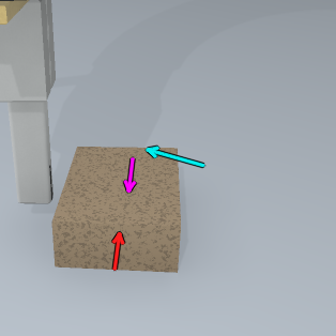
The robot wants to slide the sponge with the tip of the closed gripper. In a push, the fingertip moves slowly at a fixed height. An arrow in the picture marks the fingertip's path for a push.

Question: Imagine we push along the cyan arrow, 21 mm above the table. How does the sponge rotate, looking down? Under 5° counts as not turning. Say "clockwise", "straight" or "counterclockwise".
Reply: counterclockwise
